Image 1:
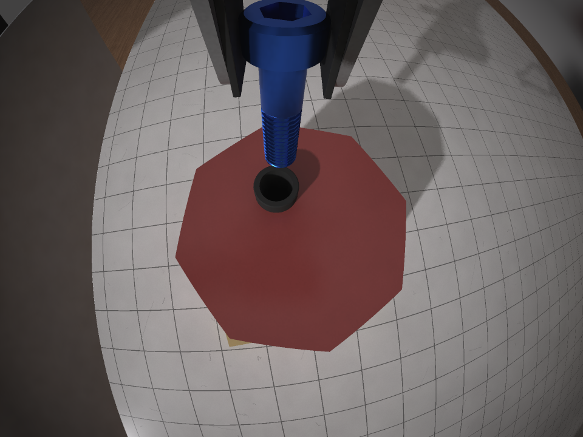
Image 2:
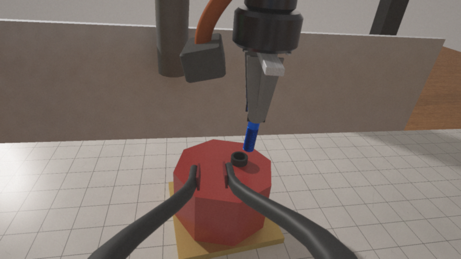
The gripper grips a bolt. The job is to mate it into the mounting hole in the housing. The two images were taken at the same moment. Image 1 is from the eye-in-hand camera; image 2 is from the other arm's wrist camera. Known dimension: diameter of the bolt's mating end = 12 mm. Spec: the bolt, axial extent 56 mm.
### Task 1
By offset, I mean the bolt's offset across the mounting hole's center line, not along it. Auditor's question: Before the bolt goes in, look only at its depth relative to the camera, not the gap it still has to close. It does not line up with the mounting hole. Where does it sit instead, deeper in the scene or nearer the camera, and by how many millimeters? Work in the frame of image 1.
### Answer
Deeper in the scene, 7.9 mm
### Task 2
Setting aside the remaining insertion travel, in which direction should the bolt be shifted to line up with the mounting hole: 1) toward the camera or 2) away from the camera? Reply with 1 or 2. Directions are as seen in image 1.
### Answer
1
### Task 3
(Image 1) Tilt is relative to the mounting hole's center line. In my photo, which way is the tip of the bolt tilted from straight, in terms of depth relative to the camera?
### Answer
Toward the camera
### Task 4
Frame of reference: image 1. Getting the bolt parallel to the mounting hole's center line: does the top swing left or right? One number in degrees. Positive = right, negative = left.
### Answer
0
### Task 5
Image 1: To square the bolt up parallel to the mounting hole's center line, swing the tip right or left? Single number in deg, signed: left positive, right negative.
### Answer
0
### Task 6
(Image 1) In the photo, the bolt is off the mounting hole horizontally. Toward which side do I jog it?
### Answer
The left side
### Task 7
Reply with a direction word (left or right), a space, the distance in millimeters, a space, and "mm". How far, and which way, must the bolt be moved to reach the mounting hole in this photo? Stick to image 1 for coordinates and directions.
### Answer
left 1.7 mm
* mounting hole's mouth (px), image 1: x=276, y=185
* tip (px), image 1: x=280, y=155
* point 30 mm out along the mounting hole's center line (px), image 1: x=275, y=147
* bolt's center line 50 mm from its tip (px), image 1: x=284, y=33
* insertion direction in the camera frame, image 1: [-0.05, 0.24, 0.97]
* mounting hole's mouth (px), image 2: x=239, y=156
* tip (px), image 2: x=248, y=149
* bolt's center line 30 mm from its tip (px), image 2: x=253, y=124
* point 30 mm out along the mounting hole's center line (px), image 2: x=242, y=132
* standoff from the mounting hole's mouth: 10.6 mm
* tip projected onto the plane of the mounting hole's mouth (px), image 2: x=247, y=157
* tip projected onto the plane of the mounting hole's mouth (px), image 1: x=280, y=167
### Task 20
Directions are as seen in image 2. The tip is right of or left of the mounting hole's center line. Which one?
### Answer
right
